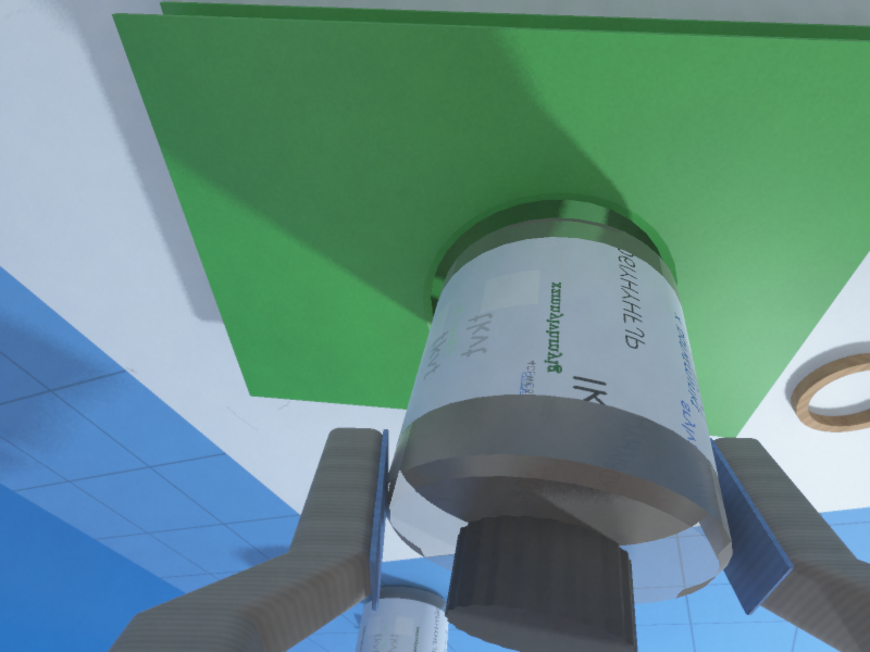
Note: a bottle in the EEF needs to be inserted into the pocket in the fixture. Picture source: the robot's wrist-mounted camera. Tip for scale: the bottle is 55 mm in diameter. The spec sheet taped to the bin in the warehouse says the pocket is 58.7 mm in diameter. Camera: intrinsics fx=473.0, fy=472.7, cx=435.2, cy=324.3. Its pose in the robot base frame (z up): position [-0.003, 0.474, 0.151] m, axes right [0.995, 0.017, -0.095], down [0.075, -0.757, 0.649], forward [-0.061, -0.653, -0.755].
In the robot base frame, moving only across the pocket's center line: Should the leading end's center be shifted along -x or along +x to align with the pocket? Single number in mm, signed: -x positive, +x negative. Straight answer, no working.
1

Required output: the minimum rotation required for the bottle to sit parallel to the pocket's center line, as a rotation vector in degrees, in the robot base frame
[-6, 6, 0]

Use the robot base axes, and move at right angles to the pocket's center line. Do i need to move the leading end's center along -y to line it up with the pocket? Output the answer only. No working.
Yes

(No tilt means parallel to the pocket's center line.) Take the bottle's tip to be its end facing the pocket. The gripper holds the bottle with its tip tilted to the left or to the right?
The tip is tilted to the right.

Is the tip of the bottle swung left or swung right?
It's swung right.

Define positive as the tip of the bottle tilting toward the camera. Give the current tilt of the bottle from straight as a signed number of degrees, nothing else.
4

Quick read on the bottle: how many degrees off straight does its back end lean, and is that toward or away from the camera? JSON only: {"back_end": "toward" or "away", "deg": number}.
{"back_end": "away", "deg": 4}

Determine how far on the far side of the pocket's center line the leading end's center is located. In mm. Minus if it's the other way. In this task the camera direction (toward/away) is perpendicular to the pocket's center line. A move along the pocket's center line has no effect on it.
-2

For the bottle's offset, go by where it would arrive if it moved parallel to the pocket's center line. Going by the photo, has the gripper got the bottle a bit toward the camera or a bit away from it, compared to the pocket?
A bit toward the camera, 2 mm.

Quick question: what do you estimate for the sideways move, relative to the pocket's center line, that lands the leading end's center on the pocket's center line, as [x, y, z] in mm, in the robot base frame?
[-1.3, -2.9, 0.0]
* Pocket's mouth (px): (544, 307)
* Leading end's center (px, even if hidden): (552, 309)
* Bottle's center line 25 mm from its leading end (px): (548, 391)
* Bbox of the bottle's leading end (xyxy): [451, 220, 667, 373]
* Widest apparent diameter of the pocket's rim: 238 px
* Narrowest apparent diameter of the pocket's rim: 182 px
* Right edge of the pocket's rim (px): (667, 290)
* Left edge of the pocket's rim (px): (434, 323)
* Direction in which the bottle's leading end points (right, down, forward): [0.20, -0.72, 0.67]
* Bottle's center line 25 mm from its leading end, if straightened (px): (564, 385)
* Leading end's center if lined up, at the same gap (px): (545, 317)
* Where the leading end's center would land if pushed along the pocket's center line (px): (551, 299)
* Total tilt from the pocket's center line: 9 degrees
